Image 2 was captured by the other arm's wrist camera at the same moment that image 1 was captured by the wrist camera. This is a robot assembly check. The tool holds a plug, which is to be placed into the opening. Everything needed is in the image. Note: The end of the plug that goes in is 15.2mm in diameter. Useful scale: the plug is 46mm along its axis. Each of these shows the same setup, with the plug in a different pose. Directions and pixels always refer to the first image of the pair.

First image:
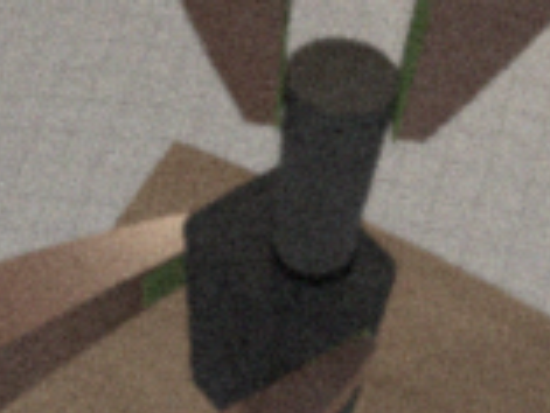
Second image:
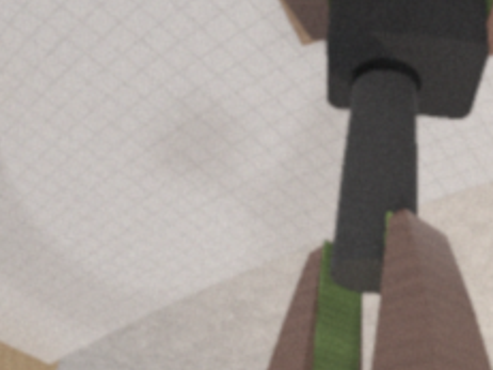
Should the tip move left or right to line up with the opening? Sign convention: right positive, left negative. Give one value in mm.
0.0
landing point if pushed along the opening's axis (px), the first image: [312, 251]
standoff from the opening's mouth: 2.7 mm

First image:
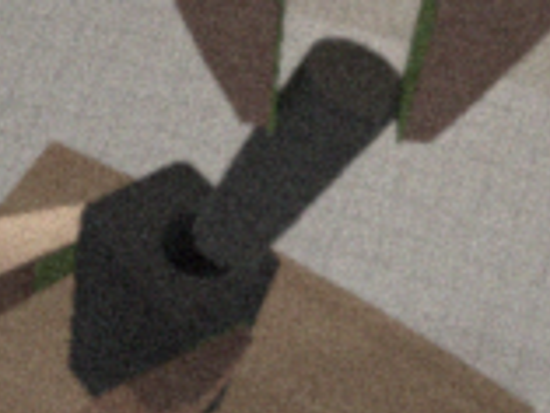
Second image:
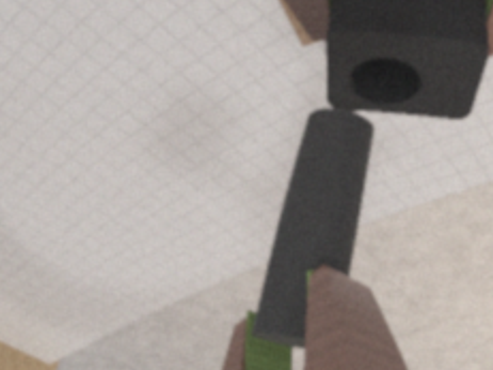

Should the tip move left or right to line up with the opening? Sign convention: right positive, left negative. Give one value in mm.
-4.5
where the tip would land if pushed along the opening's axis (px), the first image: [214, 282]
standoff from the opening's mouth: 15.7 mm
